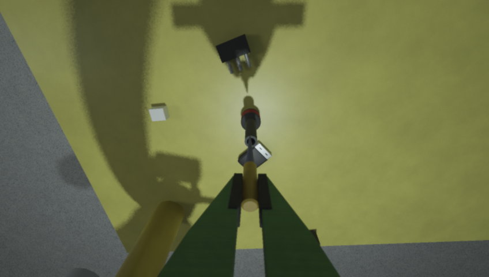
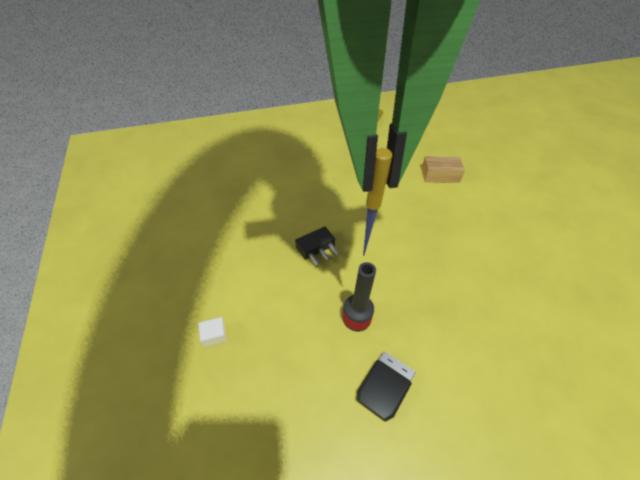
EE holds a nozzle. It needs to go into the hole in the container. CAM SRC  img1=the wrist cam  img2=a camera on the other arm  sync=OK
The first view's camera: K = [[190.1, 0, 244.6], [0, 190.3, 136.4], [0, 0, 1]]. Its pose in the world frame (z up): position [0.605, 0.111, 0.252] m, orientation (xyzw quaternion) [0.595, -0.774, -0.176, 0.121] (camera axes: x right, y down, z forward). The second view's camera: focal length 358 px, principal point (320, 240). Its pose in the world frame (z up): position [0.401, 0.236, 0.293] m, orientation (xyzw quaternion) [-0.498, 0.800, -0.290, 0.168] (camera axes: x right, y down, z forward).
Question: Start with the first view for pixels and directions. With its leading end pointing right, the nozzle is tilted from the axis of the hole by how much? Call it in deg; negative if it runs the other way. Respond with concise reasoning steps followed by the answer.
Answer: Leading end at (250, 136)
50 mm back along its center line: (250, 163)
If it were straight, that would be at (250, 163)
The difference has a component of 0.0 px left
At about 1.3 px/mm, that's 0.0 / 1.3 = 0.0 mm
Its rear end leans asin(0.0 / 50) = 0° that way
Answer: 0
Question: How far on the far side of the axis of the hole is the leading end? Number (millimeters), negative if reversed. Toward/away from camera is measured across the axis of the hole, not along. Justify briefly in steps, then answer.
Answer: The first view: leading end at (250, 136), hole at (251, 141)
The second view: leading end at (363, 255), hole at (367, 269)
Let g be the gap along the axis, d the offset away from the first view's camera, and s the offset to the right in the first view
s ≈ -1.0 mm
In the first view it looks -5.1 mm out along the axis: 0.44 g + 0.9 d + 0.01 s = -5.1
In the second view it looks 9.6 mm out along the axis: 0.58 g - 0.73 d + 0.37 s = 9.6
Solving: g = 6.2 mm, d = -8.7 mm
Answer: -8.7
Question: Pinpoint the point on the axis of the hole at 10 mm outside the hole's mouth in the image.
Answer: (251, 146)
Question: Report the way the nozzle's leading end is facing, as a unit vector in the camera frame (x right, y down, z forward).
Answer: [0.02, -0.42, 0.91]
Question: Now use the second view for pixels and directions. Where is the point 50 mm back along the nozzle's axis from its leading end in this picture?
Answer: (372, 208)
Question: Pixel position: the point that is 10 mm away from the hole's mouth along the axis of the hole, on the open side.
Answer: (369, 261)
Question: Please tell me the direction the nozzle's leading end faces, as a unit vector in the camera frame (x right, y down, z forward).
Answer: [-0.02, 0.63, 0.78]
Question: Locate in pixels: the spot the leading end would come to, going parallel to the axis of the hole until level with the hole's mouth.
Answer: (362, 260)
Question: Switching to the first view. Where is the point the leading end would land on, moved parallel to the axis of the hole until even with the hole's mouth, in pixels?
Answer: (250, 134)
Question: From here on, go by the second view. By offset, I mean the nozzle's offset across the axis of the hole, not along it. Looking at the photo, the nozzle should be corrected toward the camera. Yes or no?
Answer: Yes
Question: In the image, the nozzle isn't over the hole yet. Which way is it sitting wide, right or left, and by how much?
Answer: Left, 4.8 mm
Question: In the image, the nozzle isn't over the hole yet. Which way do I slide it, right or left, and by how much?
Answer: Right, 4.8 mm
